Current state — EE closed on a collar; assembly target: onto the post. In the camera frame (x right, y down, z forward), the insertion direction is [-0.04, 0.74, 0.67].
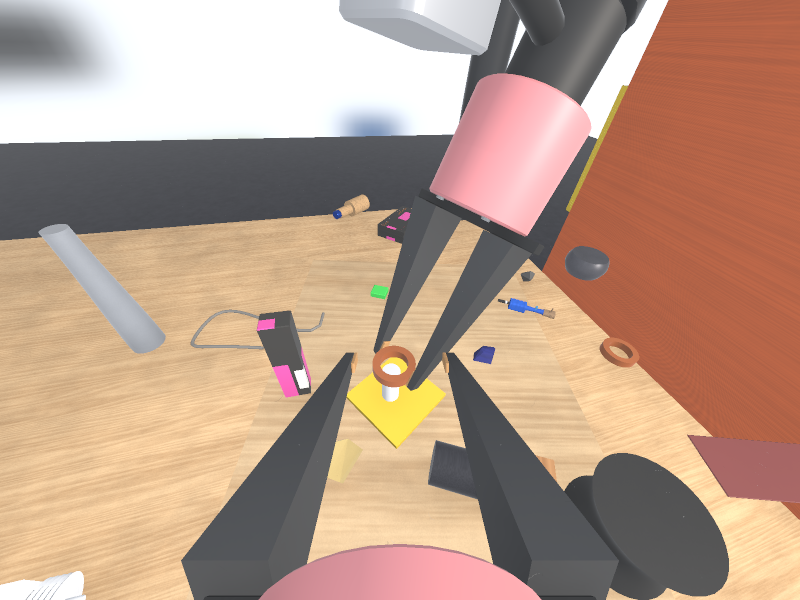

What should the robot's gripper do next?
It's lined up and straight, so guide it straight on.
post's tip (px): (391, 371)
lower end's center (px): (393, 368)
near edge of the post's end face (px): (390, 379)
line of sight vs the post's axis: 33.8°
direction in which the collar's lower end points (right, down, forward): [-0.04, 0.74, 0.67]
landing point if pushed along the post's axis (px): (393, 372)
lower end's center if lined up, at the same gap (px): (391, 367)
